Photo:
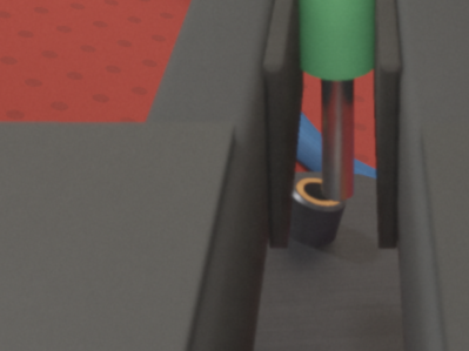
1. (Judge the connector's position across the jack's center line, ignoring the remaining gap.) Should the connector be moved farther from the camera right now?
Yes
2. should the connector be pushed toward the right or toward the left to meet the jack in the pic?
toward the left
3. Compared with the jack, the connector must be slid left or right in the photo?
Left
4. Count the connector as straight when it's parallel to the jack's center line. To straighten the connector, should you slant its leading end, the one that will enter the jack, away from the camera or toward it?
toward
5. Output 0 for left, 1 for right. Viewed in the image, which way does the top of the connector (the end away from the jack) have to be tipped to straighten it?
1
